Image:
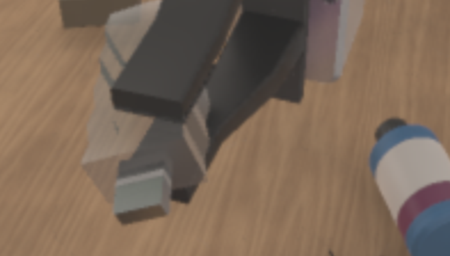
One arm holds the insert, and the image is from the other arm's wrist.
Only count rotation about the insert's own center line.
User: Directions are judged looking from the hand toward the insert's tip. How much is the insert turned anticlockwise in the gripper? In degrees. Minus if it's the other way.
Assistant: -18
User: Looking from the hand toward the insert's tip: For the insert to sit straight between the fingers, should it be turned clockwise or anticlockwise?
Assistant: Anticlockwise
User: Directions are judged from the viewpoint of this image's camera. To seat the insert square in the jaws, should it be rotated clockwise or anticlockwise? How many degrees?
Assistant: Clockwise, 18 degrees
